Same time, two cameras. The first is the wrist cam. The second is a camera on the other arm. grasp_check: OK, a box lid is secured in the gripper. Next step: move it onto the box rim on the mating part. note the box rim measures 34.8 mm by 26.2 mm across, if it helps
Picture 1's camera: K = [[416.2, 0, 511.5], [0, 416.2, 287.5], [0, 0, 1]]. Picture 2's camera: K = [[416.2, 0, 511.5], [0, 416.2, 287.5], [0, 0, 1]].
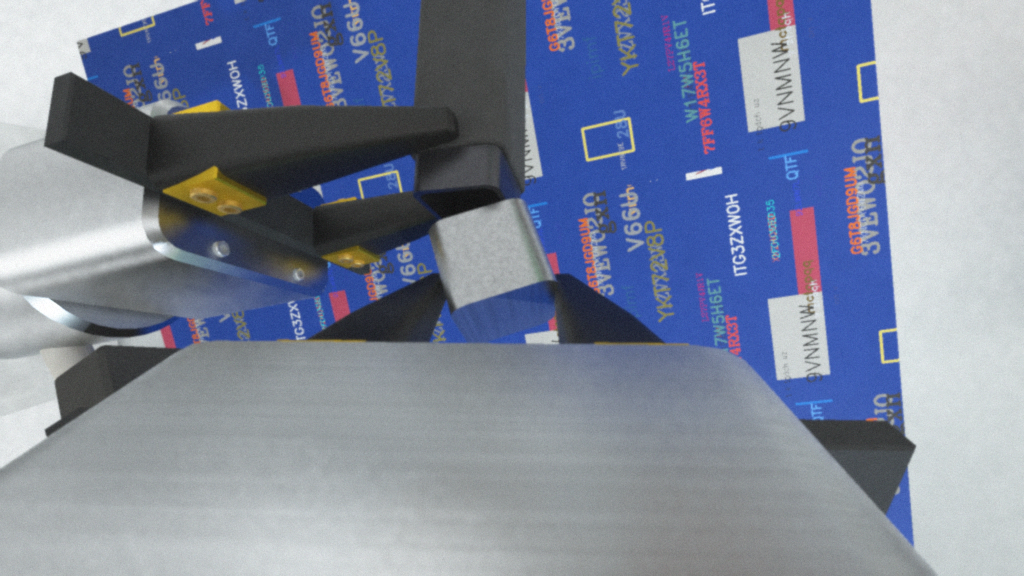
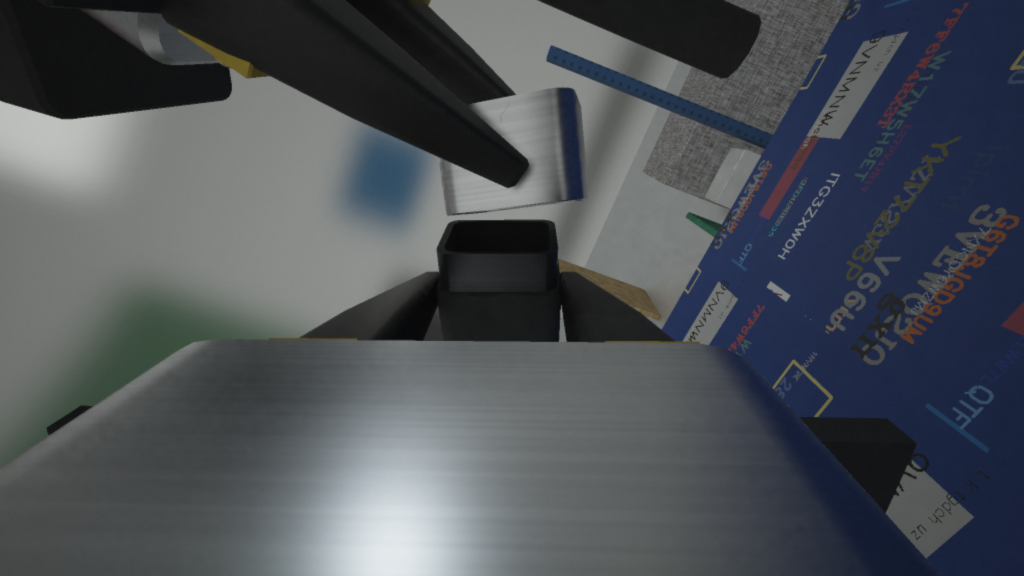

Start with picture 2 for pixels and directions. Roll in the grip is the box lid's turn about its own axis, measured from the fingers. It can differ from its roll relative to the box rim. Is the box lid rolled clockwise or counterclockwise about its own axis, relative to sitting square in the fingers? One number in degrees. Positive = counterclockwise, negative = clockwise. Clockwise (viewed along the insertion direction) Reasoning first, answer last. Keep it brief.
Across its leading end, its midline runs from (459, 214) to (586, 199)
Square in the fingers, that would run from (460, 214) to (586, 199)
So it's rolled about 2° counterclockwise
Answer: +2
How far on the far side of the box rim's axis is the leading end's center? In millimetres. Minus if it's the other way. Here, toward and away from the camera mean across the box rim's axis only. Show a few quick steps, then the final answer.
Picture 2: leading end at (520, 207), box rim at (499, 235)
Picture 1: leading end at (484, 241), box rim at (471, 211)
Let g be the gap along the axis, d the offset away from picture 2's camera, and s the offset to the right in picture 2
s ≈ 6.7 mm
In picture 2 it looks 8.1 mm out along the axis: 0.92 g + 0.39 d - 0.01 s = 8.1
In picture 1 it looks 4.6 mm across the axis (right is positive): 0.93 d + 0.37 s = 4.6
Solving: g = 7.9 mm, d = 2.3 mm
Answer: +2.3
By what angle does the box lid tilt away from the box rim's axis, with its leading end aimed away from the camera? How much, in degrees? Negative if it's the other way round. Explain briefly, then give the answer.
If it were straight, the box lid would be seen about 71° from end-on
It's seen about 91° from end-on
Its tail end leans 91 - 71 = 20° farther from the camera, so its leading end points closer to the camera
Answer: -20
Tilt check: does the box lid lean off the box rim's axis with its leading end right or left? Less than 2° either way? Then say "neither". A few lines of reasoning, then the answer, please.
Leading end at (520, 207)
20 mm back along its center line: (512, 137)
If it were straight, that would be at (520, 137)
The difference has a component of 6.8 px left
At about 3.54 px/mm, that's 6.8 / 3.54 = 1.9 mm
Its tail end leans asin(1.9 / 20) = 5° that way, so its leading end points right
Answer: Right
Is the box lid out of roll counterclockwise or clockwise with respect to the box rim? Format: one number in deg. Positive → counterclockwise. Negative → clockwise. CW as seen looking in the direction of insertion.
-11
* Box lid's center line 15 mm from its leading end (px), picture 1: (497, 281)
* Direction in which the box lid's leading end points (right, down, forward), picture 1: [-0.30, -0.88, 0.37]
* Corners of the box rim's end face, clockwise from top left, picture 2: (449, 219), (554, 219), (559, 254), (433, 254)
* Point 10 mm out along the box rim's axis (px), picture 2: (497, 203)
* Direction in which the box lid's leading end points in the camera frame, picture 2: [0.12, 0.98, 0.17]
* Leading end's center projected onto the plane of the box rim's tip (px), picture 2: (520, 232)
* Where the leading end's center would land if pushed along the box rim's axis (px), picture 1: (484, 218)
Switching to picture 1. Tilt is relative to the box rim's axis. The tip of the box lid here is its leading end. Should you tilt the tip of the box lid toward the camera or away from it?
toward
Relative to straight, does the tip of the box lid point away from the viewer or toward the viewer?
away
